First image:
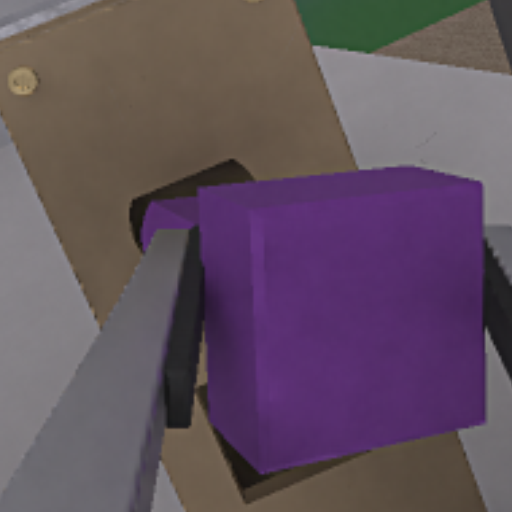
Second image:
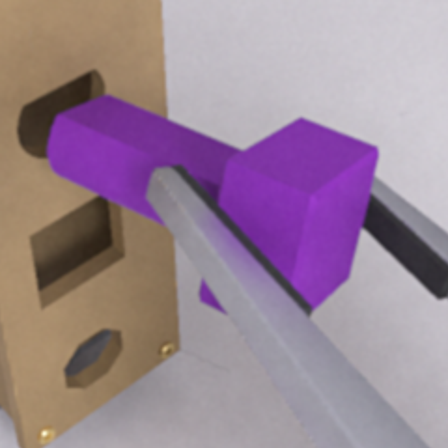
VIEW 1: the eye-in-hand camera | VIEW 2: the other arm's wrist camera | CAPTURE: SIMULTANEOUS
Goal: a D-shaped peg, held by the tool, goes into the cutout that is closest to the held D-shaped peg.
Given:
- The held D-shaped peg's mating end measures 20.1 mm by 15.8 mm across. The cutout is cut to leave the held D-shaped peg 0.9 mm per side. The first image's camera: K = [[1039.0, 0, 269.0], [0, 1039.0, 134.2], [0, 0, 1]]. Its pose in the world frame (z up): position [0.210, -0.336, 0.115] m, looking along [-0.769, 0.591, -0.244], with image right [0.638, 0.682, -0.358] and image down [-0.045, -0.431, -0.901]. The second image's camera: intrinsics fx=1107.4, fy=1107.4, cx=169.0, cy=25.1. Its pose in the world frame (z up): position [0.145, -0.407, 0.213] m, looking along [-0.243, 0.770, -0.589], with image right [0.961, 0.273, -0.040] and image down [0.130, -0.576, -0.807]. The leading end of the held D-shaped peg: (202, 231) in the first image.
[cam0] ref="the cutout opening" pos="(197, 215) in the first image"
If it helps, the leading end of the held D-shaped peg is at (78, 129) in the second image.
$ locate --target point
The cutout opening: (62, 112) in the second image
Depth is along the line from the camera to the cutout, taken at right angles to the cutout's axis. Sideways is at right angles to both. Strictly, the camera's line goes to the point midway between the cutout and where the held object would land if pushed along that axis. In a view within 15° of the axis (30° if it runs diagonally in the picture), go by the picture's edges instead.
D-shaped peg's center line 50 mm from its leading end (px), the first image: (347, 308)
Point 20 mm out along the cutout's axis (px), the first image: (207, 254)
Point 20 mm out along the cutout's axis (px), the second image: (122, 162)
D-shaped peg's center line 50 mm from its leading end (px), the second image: (297, 225)
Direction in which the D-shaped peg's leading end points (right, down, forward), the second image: [-0.83, -0.30, 0.47]
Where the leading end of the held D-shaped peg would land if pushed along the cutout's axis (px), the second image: (63, 116)
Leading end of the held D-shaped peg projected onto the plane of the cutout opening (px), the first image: (200, 221)

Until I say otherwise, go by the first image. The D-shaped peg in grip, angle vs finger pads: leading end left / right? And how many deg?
Left, 23°

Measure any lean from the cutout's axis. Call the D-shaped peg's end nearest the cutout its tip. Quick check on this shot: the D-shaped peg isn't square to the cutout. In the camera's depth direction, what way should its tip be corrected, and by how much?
Toward the camera, 3°

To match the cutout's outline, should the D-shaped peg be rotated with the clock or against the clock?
against

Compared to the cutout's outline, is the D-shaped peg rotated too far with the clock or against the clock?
with

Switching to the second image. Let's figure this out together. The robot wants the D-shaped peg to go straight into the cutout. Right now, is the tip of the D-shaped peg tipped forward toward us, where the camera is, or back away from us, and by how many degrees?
Forward toward us, 8 degrees.

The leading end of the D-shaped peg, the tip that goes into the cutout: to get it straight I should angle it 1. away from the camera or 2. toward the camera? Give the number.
1
